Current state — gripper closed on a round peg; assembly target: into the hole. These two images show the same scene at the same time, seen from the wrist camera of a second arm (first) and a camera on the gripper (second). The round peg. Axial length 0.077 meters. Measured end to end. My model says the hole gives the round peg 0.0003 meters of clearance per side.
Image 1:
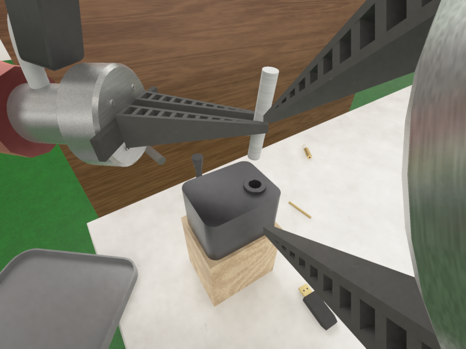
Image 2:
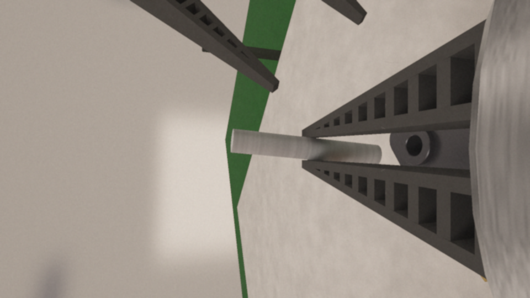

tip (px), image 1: x=253, y=156
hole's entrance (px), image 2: x=413, y=145
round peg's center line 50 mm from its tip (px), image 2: x=285, y=146
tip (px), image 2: x=375, y=155
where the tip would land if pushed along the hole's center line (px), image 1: x=251, y=179
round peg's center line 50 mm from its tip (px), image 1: x=263, y=106
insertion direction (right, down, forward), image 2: [0.96, 0.03, 0.28]
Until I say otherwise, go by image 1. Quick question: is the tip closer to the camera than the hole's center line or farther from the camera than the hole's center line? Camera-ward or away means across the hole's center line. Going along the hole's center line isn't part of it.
farther
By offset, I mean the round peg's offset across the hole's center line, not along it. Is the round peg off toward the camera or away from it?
away
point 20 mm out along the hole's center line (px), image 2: x=384, y=144
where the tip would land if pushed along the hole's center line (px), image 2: x=417, y=156
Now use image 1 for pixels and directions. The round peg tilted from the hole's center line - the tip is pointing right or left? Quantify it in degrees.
left, 5°
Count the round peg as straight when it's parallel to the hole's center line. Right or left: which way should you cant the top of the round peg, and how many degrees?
Left, 5 degrees
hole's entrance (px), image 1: x=254, y=183
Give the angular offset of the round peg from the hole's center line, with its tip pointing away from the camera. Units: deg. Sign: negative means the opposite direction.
+4
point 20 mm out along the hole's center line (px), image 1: x=256, y=167
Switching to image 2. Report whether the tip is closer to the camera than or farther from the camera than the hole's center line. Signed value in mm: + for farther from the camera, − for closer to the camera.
-3.4
